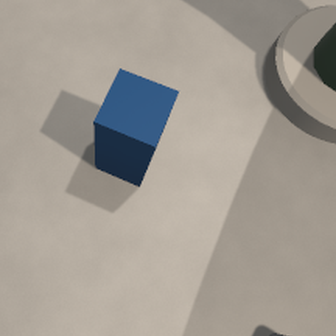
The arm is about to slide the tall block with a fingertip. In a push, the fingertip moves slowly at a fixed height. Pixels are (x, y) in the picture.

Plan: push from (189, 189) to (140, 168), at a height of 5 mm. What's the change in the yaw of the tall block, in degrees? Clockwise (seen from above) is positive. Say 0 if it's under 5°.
24
